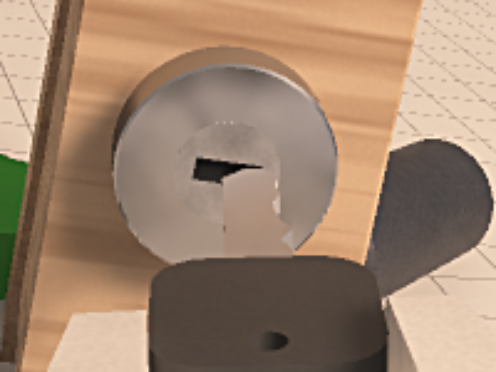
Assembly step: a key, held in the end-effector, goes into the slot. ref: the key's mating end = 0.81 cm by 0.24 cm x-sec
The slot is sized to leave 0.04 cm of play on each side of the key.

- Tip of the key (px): (254,177)
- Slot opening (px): (227,172)
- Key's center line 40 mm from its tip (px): (266,327)
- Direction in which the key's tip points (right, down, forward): [-0.04, -0.27, 0.96]
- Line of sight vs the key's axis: 22 degrees
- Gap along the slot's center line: 6.9 mm
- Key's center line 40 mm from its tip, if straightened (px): (297,317)
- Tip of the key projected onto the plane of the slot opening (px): (248,158)
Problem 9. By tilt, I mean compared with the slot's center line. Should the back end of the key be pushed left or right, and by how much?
Right, 5°
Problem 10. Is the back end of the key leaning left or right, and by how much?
Left, 5°
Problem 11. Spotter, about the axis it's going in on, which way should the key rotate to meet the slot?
Clockwise
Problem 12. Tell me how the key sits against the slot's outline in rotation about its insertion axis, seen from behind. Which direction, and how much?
Counterclockwise, 12 degrees
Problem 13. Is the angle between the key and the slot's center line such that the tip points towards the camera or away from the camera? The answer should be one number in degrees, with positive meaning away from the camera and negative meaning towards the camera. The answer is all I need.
0
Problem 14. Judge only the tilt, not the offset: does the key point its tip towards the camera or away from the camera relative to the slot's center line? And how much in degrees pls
0 degrees
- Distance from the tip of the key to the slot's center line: 3.4 mm
